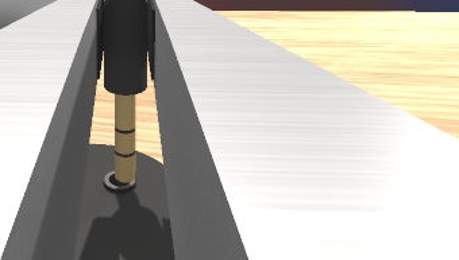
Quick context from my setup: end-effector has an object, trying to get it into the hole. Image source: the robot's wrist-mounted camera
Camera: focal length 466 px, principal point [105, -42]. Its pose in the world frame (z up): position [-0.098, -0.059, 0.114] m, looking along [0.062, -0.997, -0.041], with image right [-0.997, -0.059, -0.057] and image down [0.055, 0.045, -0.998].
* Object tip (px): [124, 178]
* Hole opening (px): [119, 179]
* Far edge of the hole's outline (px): [119, 173]
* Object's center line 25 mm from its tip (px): [125, 101]
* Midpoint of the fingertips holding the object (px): [125, 15]
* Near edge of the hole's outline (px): [119, 186]
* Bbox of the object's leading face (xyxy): [117, 174, 132, 183]
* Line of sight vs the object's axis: 56.5°
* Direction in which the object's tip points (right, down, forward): [0.00, 0.99, 0.14]
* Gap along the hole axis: 3 mm
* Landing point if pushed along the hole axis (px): [124, 187]
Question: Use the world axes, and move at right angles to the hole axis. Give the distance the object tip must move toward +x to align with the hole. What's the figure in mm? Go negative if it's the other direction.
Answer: 2
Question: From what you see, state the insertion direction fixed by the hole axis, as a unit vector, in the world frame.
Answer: [0.06, -0.10, -0.99]
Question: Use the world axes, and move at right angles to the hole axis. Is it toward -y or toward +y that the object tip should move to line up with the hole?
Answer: -y
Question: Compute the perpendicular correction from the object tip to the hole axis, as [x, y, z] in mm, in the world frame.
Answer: [1.7, -3.8, 0.5]
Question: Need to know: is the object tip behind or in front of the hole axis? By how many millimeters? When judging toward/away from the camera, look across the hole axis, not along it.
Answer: 4 mm in front
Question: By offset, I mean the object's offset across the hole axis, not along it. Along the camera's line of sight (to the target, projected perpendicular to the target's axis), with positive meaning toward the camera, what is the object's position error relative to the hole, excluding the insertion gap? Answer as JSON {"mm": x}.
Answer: {"mm": 4}
